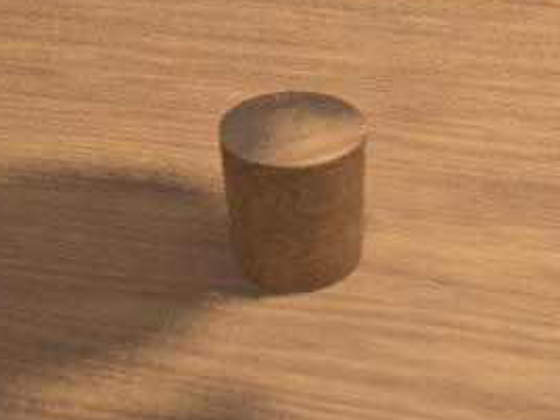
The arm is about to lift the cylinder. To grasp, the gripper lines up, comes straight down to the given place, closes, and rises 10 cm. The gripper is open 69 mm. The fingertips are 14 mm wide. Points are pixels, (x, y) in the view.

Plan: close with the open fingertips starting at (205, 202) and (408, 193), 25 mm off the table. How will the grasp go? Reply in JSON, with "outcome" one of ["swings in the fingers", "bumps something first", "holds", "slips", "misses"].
{"outcome": "holds"}
